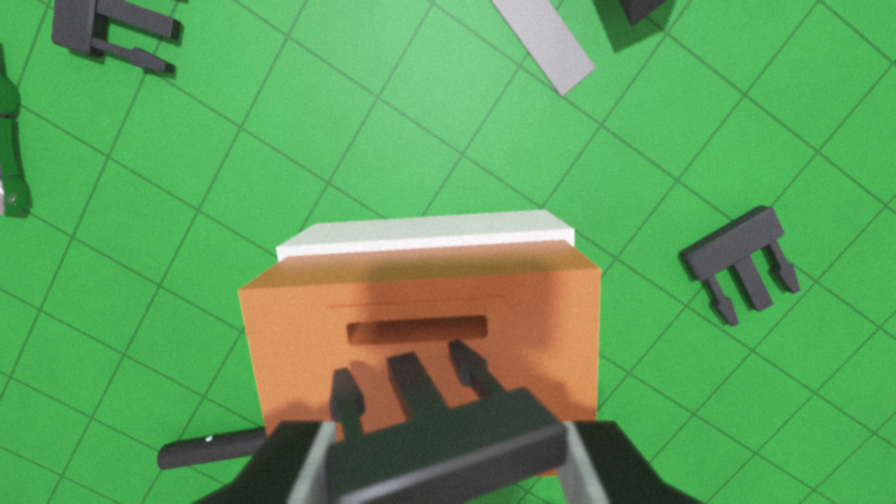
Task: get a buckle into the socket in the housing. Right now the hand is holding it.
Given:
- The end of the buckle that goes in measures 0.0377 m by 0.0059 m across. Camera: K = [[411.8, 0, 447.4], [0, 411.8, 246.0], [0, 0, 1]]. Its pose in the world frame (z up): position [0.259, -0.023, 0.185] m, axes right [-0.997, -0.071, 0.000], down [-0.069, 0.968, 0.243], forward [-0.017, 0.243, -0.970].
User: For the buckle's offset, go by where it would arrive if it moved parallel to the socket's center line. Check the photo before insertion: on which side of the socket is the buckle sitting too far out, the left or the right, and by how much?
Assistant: The left, 2.6 mm

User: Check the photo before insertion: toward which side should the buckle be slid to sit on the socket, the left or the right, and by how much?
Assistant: The right, 2.6 mm

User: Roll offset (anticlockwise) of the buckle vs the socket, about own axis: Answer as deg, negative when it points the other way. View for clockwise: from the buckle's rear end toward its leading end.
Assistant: +1

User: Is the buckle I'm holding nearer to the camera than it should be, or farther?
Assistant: It's farther than it should be.

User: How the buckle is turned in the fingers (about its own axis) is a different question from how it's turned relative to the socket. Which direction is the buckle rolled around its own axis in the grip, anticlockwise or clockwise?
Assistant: Anticlockwise

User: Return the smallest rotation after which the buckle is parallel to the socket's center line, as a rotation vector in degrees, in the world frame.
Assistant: [-4, 19, 0]

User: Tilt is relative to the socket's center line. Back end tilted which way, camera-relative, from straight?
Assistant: Toward the camera.

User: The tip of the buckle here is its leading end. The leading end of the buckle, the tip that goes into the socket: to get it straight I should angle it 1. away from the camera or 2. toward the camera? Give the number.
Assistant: 2

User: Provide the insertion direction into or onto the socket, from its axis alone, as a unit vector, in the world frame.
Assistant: [0.00, 0.00, -1.00]

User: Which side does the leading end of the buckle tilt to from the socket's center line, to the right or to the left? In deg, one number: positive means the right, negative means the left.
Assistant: -19

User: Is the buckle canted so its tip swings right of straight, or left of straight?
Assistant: Left

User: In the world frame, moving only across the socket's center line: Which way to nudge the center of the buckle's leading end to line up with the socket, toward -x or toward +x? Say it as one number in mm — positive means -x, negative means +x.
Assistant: +3.3
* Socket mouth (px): (417, 330)
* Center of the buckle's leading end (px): (400, 363)
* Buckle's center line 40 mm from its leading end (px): (454, 468)
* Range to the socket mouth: 11.6 cm
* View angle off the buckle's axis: 29°
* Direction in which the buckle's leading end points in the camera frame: [-0.33, -0.18, 0.92]
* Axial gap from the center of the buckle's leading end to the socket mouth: 8.1 mm
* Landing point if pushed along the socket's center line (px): (404, 348)
